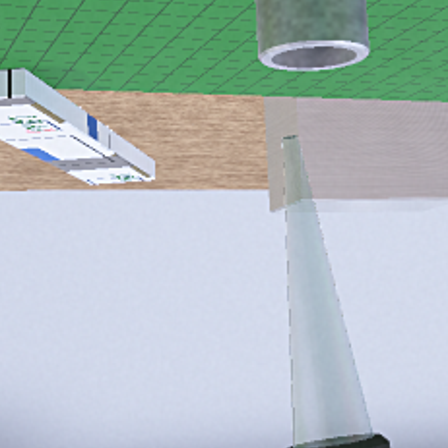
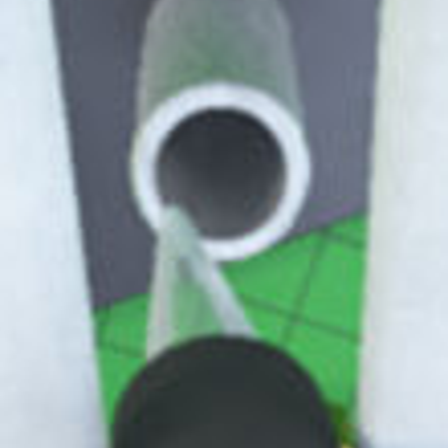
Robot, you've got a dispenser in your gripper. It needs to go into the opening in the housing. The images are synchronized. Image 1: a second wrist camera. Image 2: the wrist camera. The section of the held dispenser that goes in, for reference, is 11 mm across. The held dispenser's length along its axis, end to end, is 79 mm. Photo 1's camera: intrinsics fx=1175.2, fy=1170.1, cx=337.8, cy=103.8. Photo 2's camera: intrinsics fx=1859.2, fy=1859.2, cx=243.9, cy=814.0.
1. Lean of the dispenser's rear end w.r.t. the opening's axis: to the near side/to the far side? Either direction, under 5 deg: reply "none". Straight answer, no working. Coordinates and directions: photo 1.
none
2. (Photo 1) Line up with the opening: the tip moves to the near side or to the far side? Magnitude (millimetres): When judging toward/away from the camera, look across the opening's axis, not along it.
far side, 0.1 mm
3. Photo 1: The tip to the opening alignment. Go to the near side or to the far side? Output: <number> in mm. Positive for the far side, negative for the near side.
0.1
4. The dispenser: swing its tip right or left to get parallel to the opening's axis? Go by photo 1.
right
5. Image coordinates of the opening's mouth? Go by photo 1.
[314, 57]
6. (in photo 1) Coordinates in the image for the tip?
[290, 137]
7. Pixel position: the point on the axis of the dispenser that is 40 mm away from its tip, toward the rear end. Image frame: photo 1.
[331, 425]
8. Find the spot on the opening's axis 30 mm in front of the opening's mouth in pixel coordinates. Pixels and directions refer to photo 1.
[327, 266]
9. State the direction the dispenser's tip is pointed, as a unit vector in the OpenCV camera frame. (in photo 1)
[-0.15, -0.97, 0.19]
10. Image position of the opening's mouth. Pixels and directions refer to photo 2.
[220, 175]
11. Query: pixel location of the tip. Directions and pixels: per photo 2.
[173, 219]
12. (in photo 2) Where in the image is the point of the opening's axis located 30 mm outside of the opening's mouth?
[224, 297]
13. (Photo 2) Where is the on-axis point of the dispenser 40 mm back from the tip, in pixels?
[216, 419]
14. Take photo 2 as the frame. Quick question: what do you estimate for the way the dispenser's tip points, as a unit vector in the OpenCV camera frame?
[-0.10, -0.60, 0.80]
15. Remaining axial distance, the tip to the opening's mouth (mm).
11.5 mm
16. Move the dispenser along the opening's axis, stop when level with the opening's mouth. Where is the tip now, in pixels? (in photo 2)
[175, 176]
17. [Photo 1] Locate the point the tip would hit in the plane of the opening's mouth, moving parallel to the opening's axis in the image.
[285, 59]
